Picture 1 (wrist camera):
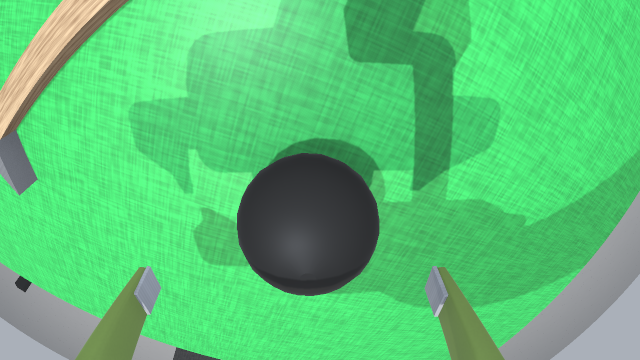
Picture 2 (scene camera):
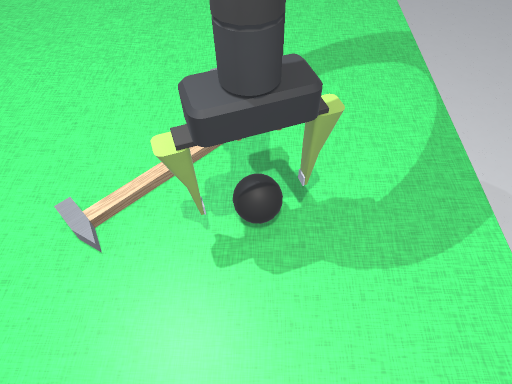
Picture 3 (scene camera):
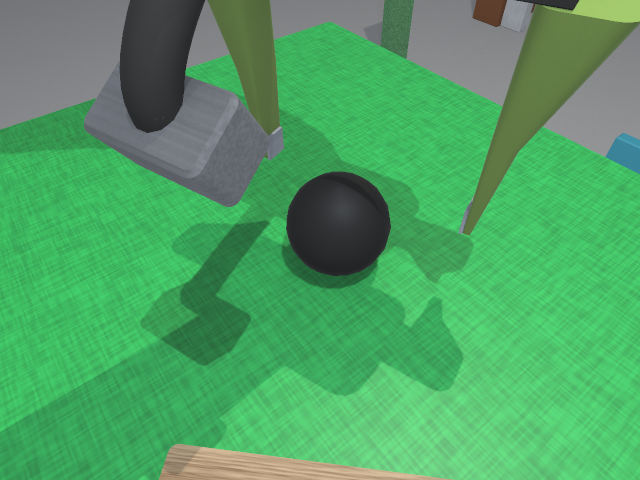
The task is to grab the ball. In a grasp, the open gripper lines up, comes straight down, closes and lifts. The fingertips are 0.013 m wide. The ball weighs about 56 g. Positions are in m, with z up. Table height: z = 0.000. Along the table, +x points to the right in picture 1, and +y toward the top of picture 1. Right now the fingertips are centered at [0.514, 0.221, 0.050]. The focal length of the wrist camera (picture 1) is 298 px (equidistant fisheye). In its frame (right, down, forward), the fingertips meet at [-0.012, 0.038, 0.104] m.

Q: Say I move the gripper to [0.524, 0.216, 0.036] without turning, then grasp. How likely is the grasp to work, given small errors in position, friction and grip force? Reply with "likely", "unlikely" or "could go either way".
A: could go either way

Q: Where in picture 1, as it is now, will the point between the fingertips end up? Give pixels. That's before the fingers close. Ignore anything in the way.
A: [314, 264]

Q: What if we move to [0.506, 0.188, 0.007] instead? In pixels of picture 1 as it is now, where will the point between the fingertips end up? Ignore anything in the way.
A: [280, 260]

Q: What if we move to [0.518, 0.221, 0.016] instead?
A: [298, 226]

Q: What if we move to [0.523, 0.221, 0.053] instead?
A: [311, 290]

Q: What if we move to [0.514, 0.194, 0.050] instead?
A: [292, 322]

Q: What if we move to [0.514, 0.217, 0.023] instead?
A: [291, 242]
